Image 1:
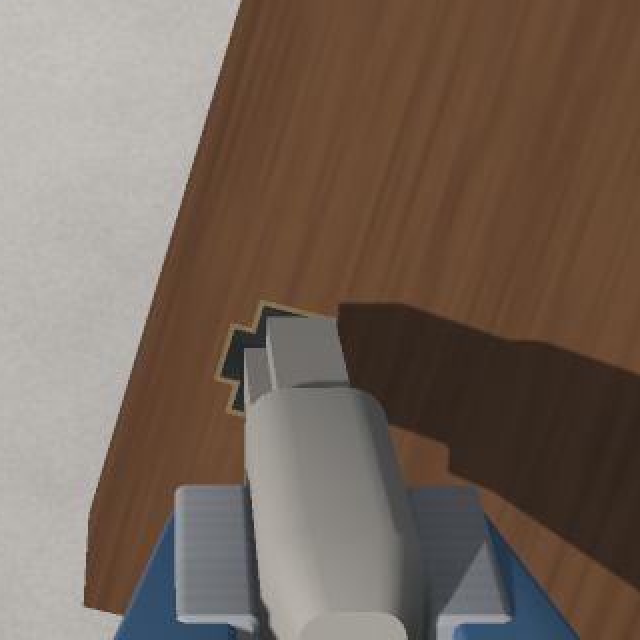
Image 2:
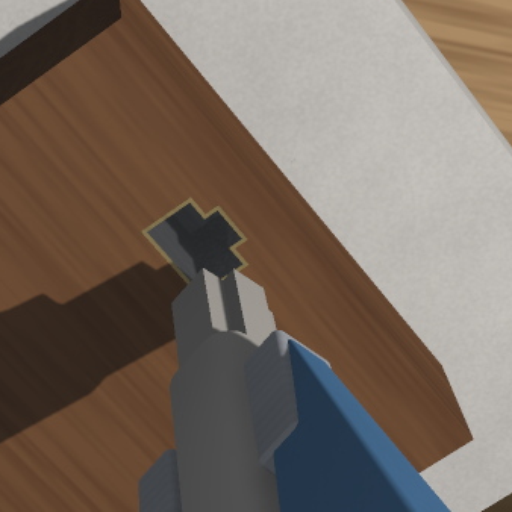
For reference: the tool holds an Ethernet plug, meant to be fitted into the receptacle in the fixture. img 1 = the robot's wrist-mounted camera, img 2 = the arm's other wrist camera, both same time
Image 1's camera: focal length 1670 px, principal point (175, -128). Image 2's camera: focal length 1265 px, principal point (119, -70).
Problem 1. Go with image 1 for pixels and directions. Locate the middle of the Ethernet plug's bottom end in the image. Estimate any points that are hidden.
(299, 369)

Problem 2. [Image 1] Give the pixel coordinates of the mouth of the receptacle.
(281, 365)

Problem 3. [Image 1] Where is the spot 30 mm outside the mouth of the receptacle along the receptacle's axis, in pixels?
(307, 541)

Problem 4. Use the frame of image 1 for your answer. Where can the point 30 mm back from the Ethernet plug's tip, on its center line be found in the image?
(333, 558)

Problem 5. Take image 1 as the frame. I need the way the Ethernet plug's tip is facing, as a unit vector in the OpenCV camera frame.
[-0.02, -0.22, 0.98]

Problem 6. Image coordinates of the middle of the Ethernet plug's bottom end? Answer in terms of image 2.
(221, 306)

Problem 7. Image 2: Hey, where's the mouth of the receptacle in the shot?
(195, 248)

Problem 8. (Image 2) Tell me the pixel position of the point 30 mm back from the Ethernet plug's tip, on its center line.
(251, 473)

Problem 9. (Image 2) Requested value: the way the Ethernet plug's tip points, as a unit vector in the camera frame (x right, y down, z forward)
[-0.03, -0.32, 0.95]

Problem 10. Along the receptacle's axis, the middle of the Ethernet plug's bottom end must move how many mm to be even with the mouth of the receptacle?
8.4 mm

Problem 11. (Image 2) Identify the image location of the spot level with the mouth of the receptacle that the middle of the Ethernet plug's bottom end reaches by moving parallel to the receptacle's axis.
(215, 269)

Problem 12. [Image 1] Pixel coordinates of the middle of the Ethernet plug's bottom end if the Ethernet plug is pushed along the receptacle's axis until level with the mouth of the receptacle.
(292, 327)

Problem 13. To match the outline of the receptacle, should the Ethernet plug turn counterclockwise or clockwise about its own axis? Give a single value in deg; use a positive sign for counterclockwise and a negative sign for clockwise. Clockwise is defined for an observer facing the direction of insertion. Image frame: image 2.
-15

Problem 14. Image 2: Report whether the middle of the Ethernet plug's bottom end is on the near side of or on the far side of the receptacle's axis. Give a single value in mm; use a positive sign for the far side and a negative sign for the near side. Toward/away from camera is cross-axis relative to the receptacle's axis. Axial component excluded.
3.9

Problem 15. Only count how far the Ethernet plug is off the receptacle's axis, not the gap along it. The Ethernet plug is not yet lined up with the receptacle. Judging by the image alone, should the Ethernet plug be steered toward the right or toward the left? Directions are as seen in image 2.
Toward the left

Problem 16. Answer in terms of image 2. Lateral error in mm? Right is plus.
2.2 mm

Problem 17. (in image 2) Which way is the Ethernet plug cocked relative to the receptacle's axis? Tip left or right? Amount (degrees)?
0 deg

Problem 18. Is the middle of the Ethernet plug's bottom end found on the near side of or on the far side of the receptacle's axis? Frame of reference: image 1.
Near side
